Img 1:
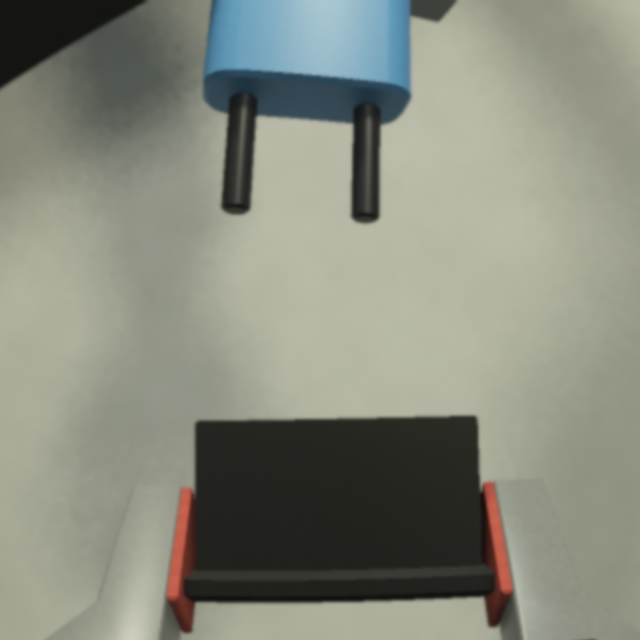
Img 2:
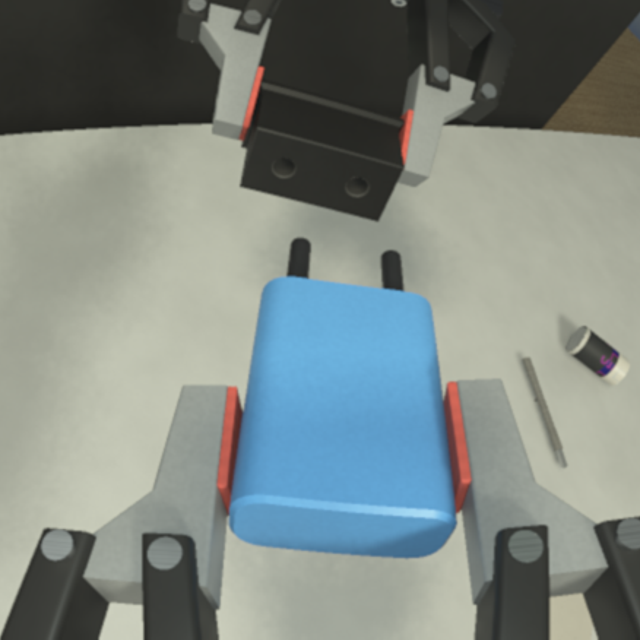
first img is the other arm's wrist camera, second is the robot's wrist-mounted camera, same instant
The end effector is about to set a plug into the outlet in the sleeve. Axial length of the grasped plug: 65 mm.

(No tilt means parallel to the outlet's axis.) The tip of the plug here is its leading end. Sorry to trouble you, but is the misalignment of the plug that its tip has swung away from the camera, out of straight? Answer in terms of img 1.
Yes
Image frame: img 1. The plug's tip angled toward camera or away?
away
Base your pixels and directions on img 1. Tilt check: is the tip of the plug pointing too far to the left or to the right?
left
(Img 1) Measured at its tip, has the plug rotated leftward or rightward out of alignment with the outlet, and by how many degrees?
Leftward, 3°
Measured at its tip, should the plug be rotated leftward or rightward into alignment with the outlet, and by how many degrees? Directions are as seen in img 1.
Rightward, 3°
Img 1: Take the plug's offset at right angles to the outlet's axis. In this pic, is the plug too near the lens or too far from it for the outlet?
Too near
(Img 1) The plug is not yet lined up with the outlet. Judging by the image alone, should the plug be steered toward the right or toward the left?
Toward the right
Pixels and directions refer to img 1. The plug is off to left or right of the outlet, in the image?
Left
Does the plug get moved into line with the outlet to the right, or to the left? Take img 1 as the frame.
right
